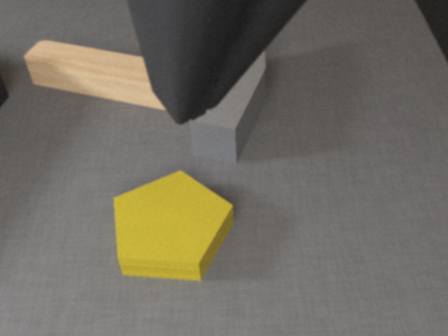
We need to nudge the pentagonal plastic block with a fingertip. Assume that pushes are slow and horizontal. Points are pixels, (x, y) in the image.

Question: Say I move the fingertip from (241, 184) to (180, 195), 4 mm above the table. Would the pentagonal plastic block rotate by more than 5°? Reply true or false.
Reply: true
